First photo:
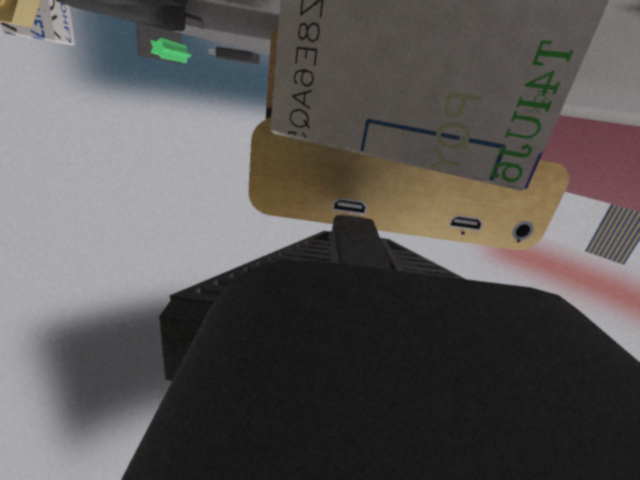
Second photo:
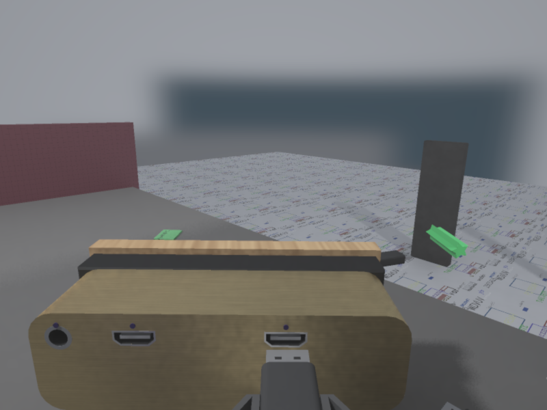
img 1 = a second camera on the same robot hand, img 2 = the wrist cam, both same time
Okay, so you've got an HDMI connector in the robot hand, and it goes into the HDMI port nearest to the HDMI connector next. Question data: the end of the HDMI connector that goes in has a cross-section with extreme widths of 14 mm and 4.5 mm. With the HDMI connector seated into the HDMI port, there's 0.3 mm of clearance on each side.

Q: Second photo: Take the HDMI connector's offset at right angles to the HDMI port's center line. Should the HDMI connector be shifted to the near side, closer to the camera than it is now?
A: No
